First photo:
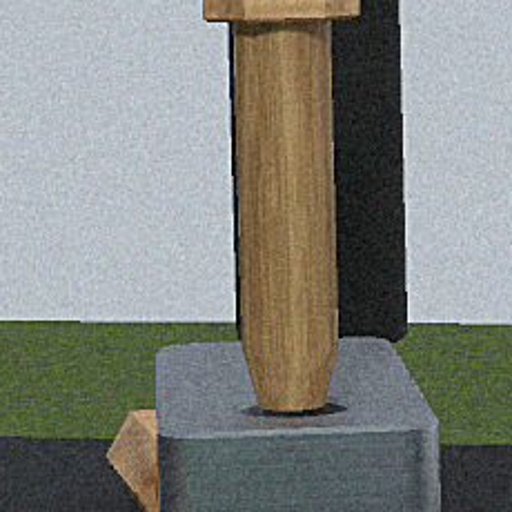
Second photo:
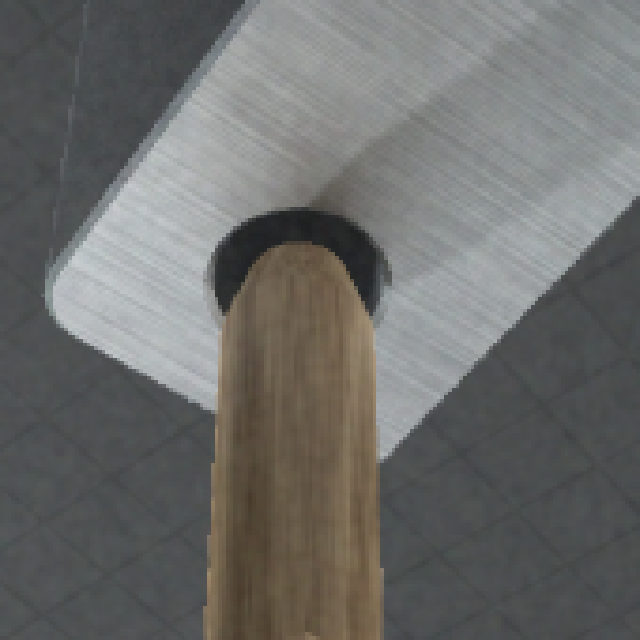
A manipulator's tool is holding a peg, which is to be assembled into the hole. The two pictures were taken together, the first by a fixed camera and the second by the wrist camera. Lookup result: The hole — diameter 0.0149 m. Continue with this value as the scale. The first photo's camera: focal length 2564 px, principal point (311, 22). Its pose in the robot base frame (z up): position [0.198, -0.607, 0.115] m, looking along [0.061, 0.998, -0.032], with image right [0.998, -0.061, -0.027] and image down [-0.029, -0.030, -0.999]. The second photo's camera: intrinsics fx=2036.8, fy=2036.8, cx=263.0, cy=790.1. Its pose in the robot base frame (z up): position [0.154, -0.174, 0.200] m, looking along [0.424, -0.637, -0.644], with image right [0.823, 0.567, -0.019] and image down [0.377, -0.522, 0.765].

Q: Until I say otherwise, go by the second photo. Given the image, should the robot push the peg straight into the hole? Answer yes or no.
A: Yes. It's lined up and straight, so guide it straight in.
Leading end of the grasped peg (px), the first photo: (291, 404)
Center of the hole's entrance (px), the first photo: (293, 406)
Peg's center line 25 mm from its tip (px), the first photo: (286, 220)
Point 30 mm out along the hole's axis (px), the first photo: (287, 185)
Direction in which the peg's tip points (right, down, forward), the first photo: [0.03, 1.00, 0.03]
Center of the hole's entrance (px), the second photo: (298, 288)
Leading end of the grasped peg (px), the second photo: (298, 286)
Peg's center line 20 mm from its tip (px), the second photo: (296, 435)
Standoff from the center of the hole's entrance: 0.2 mm
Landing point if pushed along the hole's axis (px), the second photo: (298, 285)
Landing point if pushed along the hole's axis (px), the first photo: (291, 405)
